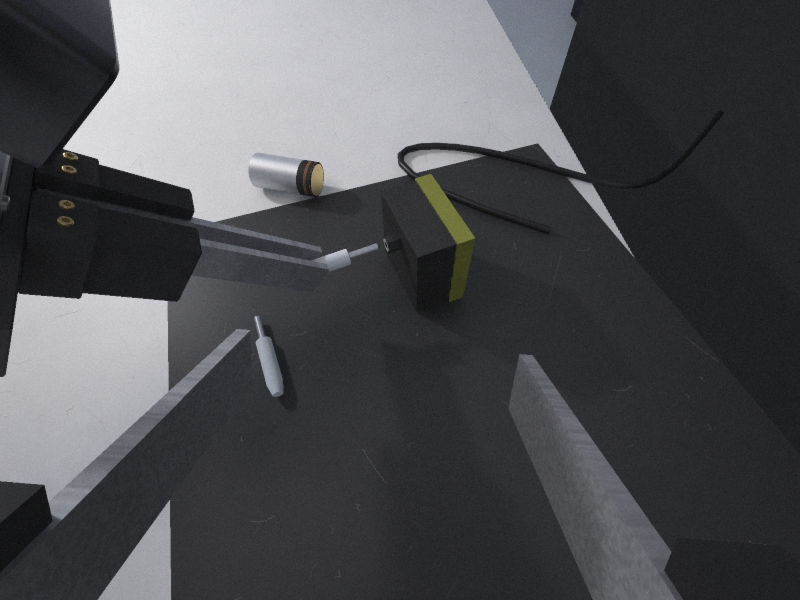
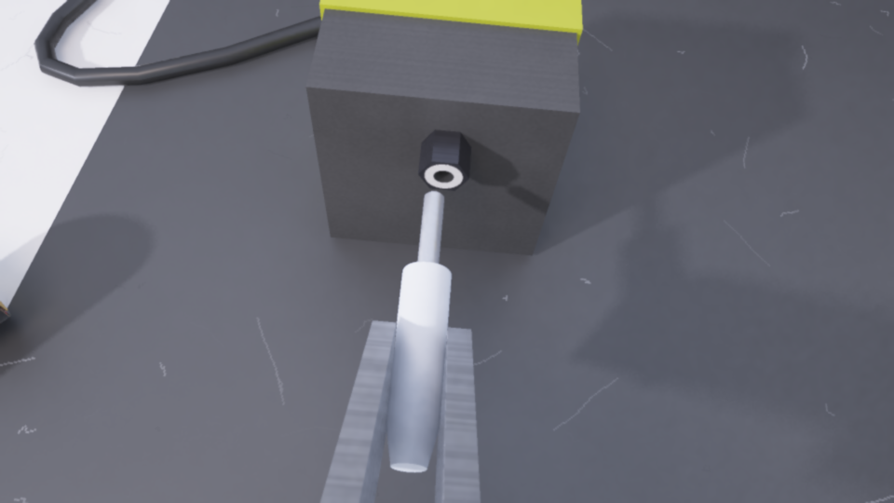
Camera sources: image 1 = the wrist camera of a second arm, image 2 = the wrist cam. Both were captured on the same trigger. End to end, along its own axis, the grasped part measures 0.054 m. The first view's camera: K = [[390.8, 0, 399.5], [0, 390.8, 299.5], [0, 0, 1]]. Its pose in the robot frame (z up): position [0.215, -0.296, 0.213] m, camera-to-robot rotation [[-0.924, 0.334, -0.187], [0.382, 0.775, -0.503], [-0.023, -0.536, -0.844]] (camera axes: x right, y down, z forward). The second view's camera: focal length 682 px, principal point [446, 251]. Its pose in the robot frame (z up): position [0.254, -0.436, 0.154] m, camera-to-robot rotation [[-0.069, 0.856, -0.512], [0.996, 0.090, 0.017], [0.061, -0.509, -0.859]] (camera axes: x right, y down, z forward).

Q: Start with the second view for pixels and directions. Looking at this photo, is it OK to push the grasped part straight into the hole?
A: No. Shift the grasped part 1 mm to the right and 1 mm nearer to the camera. Then push it straight in.
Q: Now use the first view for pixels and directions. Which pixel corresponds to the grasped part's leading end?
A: [378, 246]
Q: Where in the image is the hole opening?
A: [386, 244]
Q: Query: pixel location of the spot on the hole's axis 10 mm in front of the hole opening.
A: [369, 250]
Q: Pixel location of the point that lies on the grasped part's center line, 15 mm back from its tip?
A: [353, 254]
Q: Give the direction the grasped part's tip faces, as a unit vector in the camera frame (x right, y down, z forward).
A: [0.92, -0.34, 0.18]
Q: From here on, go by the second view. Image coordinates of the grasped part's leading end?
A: [434, 195]
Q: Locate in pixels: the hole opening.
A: [443, 176]
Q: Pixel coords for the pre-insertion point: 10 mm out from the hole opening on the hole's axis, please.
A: [440, 217]
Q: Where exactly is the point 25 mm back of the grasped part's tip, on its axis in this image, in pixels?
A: [423, 307]
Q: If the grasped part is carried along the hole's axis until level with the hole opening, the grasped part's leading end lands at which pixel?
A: [436, 178]
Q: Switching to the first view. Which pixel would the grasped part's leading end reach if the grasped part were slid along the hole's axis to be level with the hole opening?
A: [385, 244]
